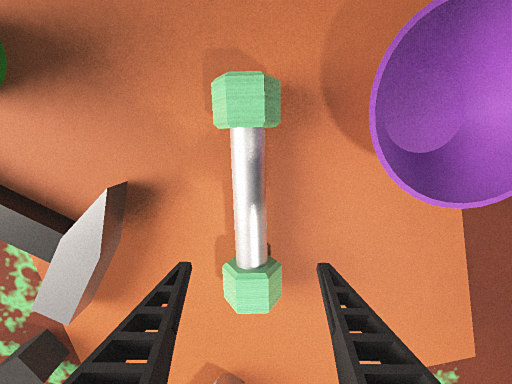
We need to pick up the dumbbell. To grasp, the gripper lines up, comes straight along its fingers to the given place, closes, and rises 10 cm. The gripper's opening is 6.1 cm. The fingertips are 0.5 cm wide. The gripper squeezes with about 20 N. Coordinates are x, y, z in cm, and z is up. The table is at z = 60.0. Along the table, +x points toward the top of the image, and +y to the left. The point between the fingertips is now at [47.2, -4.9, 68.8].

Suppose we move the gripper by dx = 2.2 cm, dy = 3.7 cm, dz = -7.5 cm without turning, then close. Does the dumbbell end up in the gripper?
No

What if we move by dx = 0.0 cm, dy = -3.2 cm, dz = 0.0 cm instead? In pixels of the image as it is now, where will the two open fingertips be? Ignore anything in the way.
[257, 264] and [382, 265]

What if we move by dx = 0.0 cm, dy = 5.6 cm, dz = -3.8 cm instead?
[117, 235] and [214, 236]

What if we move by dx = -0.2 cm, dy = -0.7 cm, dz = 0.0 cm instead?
[207, 269] and [331, 270]
